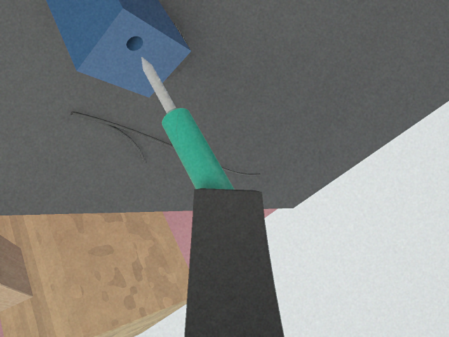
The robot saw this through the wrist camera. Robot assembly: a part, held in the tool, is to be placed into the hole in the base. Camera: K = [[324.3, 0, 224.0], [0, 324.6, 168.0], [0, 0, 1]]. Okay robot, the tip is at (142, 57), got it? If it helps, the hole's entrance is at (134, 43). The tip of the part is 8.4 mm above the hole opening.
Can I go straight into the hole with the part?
Yes. It's lined up and straight, so guide it straight in.

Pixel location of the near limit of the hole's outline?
(131, 37)

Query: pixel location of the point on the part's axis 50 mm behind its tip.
(205, 172)

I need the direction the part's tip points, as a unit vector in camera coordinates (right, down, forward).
[-0.47, -0.80, 0.37]

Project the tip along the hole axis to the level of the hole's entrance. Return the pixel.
(133, 41)

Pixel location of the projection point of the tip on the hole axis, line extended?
(143, 59)
